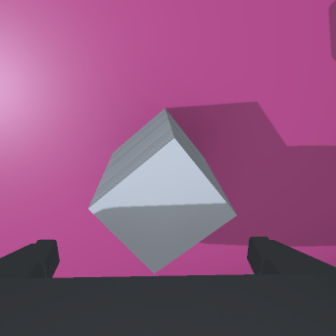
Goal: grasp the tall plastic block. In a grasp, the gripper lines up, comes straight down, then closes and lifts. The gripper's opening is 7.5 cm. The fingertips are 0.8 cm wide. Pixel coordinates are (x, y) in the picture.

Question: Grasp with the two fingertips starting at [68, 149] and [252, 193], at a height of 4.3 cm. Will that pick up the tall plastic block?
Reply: Yes
